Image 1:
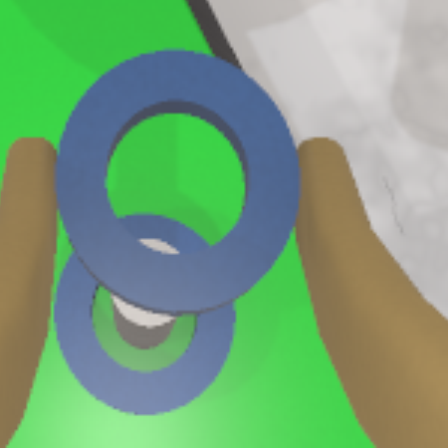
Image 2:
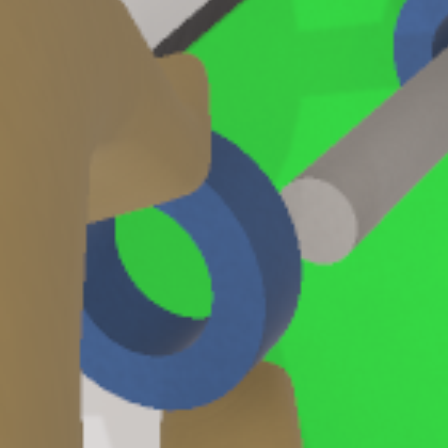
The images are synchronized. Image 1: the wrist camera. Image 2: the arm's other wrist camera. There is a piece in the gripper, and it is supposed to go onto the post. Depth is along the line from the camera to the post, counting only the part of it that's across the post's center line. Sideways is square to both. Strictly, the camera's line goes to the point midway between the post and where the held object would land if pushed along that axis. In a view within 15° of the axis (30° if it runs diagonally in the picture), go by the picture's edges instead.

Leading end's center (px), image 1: (175,185)
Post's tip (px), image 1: (149,282)
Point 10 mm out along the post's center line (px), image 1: (150,272)
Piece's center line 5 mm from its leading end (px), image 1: (177,177)
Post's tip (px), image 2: (315,221)
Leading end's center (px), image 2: (182,243)
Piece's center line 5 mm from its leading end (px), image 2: (149,270)
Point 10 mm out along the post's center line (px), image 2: (259,273)
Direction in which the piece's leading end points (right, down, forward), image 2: [0.45, -0.19, 0.87]
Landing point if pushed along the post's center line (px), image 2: (232,202)
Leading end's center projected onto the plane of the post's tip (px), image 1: (172,197)
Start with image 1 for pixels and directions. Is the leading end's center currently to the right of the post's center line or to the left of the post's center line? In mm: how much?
Right, 2 mm
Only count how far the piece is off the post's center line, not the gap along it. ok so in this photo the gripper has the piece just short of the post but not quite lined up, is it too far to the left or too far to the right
too far to the right
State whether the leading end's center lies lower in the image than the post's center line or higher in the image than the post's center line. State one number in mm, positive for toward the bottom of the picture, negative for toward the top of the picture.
-7
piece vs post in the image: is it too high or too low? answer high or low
high
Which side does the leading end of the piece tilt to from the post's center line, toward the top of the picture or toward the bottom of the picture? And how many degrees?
0°
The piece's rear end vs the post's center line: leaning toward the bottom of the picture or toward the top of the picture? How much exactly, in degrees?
0°
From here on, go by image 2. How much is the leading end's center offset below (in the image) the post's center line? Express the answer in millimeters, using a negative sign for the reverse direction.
-6
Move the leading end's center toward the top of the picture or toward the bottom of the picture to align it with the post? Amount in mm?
Down, 6 mm
